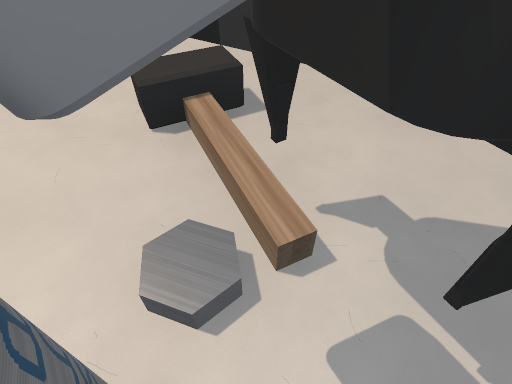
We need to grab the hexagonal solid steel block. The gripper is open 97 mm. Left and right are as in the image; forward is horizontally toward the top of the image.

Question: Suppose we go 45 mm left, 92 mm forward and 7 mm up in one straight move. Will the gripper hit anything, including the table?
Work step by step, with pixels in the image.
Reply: Path of the gripper's tip: (346, 201) to (244, 82)
Height above the table: 47 mm to 55 mm
Nothing is in the way.
Answer: No.
